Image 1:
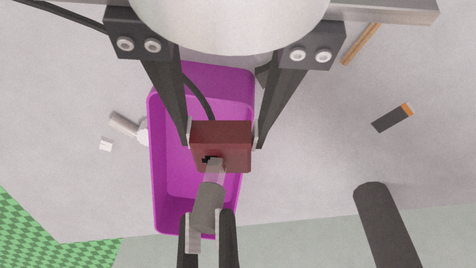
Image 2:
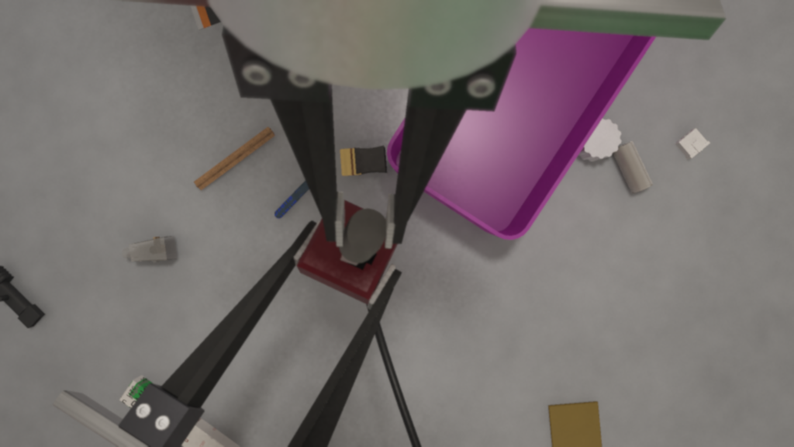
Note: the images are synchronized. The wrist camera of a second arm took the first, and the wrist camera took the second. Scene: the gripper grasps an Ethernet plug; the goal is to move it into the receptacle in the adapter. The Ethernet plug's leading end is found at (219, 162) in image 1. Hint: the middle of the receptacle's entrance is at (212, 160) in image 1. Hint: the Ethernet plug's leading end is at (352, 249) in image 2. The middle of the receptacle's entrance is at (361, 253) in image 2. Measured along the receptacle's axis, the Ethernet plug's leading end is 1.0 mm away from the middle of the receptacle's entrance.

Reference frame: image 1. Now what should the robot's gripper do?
Swing the Ethernet plug's back end 9 degrees to the right, pivoting on its tip. Twist it 8 degrees clockwise, as seen from its back end. Move the Ethernet plug 3.9 mm to the left and 0.6 mm further from the camera. Then slide it straight in.
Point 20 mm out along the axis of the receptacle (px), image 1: (209, 195)
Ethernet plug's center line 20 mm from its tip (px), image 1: (210, 196)
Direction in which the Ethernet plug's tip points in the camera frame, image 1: [0.18, -0.84, 0.52]
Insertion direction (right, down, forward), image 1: [0.01, -0.85, 0.52]
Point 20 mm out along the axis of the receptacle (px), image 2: (361, 240)
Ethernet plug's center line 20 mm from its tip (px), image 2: (360, 239)
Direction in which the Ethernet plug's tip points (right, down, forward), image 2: [-0.22, 0.22, 0.95]
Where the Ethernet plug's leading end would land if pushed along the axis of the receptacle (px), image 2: (352, 249)
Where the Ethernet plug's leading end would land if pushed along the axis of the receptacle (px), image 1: (219, 160)
